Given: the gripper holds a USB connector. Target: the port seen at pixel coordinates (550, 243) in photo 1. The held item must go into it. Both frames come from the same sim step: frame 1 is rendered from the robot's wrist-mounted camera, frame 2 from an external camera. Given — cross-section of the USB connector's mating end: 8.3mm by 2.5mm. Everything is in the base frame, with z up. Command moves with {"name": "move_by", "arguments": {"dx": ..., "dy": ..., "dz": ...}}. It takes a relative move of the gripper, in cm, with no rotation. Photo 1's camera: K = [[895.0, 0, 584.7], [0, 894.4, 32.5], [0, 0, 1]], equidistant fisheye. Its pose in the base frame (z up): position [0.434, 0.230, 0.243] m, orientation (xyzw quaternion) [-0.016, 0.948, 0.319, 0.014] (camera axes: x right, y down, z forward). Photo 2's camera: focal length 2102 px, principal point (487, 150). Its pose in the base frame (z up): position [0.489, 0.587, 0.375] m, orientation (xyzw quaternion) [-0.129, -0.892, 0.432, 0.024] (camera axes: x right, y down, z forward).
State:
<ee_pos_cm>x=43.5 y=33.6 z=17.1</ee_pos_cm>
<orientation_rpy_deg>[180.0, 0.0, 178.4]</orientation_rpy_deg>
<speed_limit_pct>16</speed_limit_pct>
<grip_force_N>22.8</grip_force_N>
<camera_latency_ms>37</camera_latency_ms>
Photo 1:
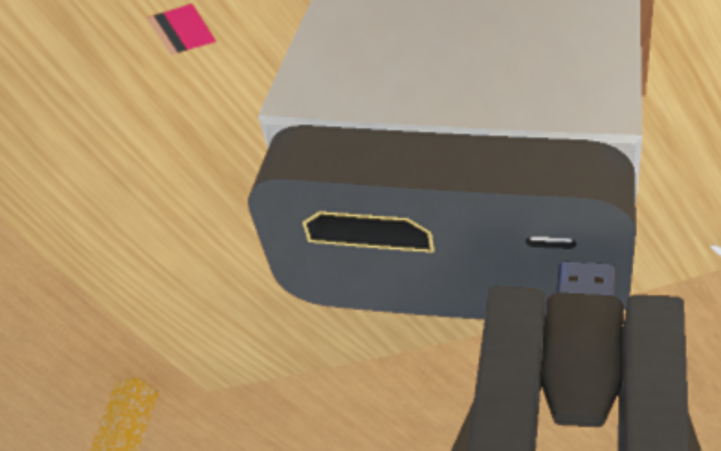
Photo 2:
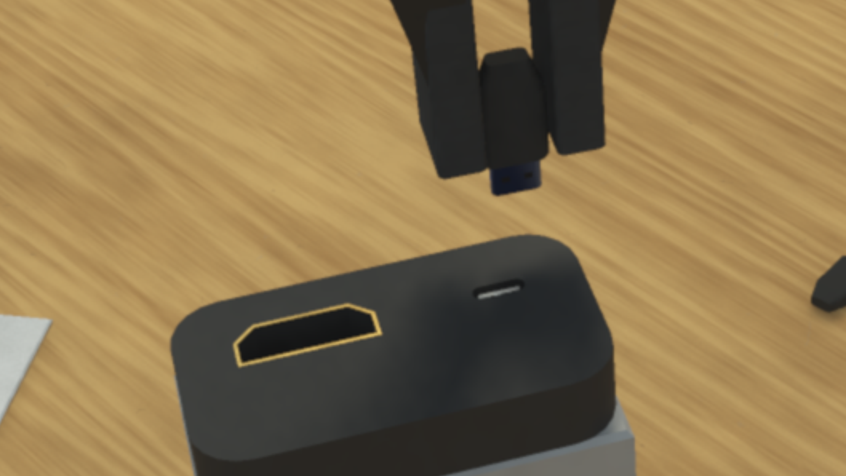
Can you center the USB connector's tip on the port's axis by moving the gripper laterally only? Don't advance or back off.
{"name": "move_by", "arguments": {"dx": 0.6, "dy": 0.9, "dz": 0.0}}
